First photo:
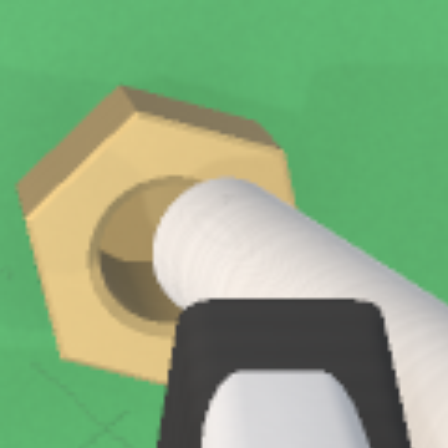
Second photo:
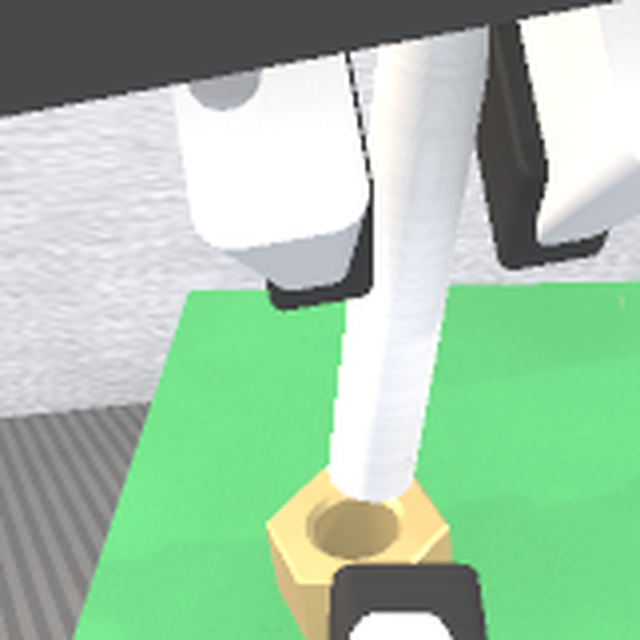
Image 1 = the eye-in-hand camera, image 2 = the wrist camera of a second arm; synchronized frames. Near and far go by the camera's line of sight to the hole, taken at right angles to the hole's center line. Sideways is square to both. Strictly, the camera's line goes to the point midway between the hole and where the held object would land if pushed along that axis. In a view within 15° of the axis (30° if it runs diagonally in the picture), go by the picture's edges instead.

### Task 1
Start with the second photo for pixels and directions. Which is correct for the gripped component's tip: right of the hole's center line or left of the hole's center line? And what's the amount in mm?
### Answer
2.5 mm right
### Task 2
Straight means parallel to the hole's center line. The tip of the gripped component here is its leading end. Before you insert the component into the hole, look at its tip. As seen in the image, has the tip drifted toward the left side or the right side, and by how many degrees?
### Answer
The left side, 11 degrees
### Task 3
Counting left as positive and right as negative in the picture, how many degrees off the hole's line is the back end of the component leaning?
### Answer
-11°
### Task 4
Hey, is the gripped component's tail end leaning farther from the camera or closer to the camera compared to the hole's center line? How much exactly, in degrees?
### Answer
1° closer
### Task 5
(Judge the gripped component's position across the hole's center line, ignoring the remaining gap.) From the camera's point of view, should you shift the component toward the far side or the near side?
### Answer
The near side
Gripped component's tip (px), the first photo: (220, 247)
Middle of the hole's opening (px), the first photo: (171, 257)
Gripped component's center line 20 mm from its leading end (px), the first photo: (334, 332)
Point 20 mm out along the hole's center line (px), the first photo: (212, 335)
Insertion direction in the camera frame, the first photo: [0.00, -0.30, 0.95]
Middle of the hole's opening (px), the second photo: (355, 523)
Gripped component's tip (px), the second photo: (370, 472)
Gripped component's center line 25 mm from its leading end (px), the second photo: (397, 296)
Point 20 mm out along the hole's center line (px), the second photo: (338, 394)
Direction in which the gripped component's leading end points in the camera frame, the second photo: [-0.04, 0.66, 0.75]
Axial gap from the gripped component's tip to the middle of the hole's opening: 5.7 mm
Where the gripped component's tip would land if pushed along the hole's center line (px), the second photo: (374, 507)
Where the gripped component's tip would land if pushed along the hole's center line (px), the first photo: (208, 228)
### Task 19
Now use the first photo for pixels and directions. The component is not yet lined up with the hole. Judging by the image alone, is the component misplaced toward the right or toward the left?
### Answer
Toward the right
